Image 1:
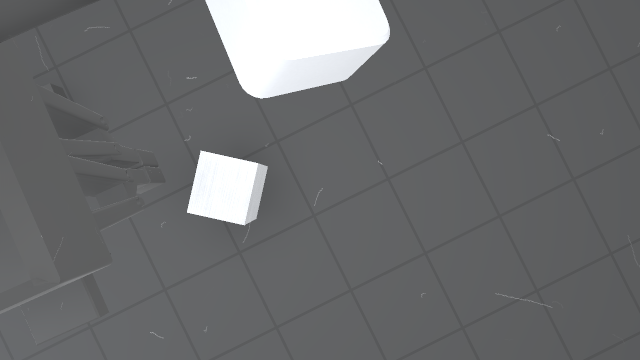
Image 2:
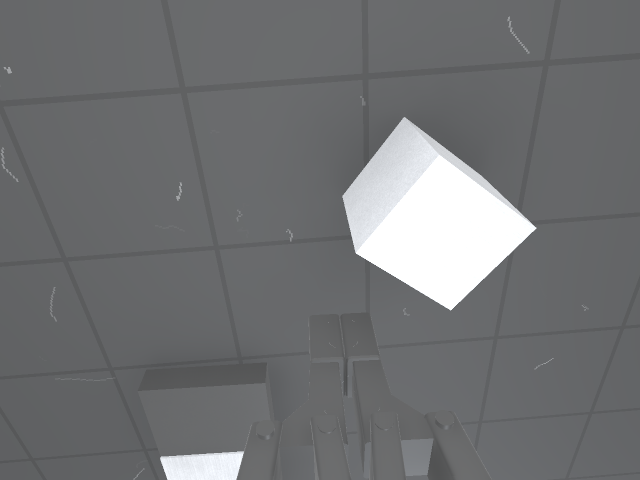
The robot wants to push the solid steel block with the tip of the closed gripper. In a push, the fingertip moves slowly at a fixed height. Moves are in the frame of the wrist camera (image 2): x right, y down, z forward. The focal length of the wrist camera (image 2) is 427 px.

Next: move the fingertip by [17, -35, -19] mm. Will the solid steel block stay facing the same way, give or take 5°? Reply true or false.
false

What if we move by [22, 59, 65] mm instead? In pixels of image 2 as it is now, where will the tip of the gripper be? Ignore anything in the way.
[377, 423]

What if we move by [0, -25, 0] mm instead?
[339, 262]

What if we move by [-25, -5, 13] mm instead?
[272, 313]

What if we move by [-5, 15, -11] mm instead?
[324, 386]

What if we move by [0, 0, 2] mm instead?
[339, 331]

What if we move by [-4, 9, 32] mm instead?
[327, 337]

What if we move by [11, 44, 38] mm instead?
[361, 414]

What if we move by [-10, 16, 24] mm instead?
[312, 360]
